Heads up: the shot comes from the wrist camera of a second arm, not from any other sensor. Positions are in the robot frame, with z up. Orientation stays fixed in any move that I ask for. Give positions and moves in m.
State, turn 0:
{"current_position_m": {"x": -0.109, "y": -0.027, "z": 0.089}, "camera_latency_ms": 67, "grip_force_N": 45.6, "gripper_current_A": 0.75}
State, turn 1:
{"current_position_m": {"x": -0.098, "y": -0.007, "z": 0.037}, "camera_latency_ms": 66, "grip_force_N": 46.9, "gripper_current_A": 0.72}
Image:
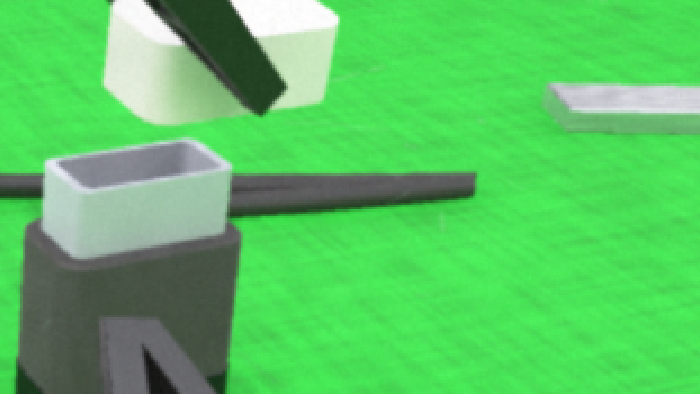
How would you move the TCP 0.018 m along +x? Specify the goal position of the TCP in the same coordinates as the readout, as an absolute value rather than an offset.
{"x": -0.080, "y": -0.007, "z": 0.037}

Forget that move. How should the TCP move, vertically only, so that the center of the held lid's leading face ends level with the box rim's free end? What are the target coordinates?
{"x": -0.098, "y": -0.007, "z": 0.024}

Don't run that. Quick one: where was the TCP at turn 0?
{"x": -0.109, "y": -0.027, "z": 0.089}
